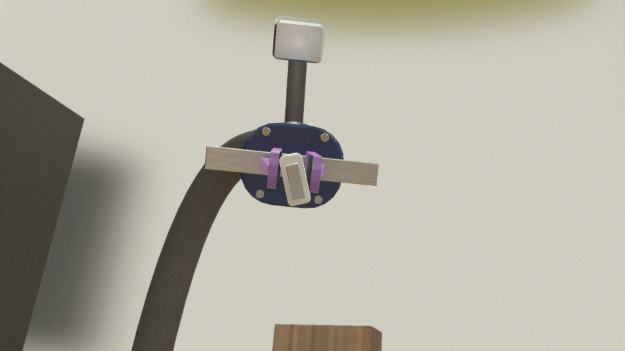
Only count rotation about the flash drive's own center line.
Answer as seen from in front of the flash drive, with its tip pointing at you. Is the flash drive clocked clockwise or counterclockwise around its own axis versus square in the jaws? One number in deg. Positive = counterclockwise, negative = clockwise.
17.6
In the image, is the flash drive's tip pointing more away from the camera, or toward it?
toward
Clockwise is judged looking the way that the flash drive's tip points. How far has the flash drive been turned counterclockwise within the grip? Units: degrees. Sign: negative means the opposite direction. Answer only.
-17.6
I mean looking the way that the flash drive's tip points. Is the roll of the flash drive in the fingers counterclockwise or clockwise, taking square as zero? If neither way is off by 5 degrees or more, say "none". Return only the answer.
clockwise
